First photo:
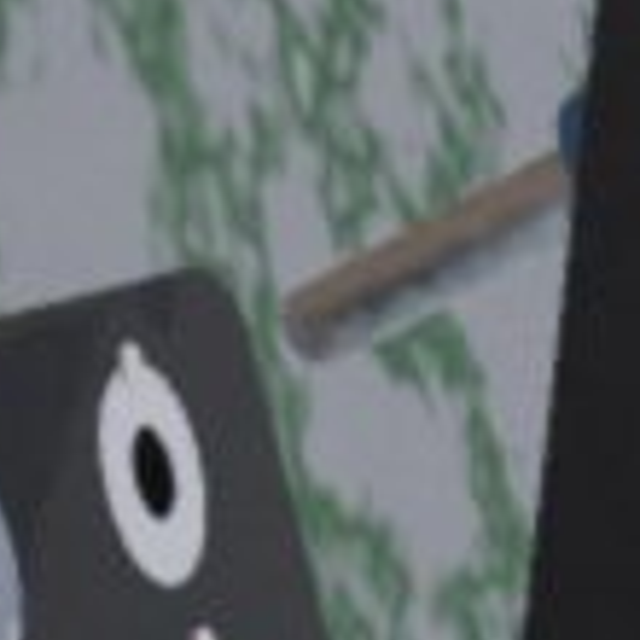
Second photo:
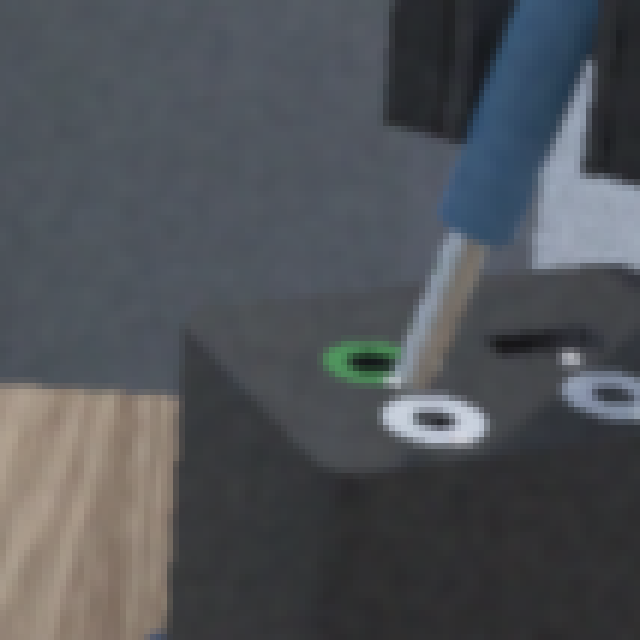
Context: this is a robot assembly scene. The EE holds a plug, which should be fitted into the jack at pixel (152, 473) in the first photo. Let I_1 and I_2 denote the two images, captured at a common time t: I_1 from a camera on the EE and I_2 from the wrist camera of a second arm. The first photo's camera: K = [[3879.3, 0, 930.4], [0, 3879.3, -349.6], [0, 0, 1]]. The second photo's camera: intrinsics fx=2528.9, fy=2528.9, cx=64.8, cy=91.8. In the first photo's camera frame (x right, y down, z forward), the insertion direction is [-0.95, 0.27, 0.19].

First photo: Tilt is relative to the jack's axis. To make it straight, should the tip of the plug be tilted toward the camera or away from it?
The tip should be tilted 11° toward the camera.

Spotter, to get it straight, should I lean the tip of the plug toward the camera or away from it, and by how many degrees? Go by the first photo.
Toward the camera, 11°

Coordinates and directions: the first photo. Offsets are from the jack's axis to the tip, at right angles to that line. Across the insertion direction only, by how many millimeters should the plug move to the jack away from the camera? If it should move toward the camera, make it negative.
-5 mm

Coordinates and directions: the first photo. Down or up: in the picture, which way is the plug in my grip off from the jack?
up

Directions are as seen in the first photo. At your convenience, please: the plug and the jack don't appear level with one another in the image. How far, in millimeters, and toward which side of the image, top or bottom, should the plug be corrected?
Toward the bottom, 5 mm

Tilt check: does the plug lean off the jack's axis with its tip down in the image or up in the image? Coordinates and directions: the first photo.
down

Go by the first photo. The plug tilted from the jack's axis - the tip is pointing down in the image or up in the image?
down
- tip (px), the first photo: [303, 333]
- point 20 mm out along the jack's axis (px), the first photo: [559, 370]
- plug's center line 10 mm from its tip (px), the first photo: [470, 243]
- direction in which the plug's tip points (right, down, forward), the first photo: [-0.82, 0.47, 0.33]
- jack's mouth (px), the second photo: [434, 419]
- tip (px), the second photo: [412, 381]
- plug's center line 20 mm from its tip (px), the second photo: [483, 205]
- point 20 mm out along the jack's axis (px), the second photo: [452, 229]
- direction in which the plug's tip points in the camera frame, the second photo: [-0.26, 0.85, 0.45]
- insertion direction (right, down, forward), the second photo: [-0.04, 0.95, 0.32]
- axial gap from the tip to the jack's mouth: 7 mm
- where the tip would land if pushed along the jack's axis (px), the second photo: [406, 444]
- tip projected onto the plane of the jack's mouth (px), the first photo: [174, 366]
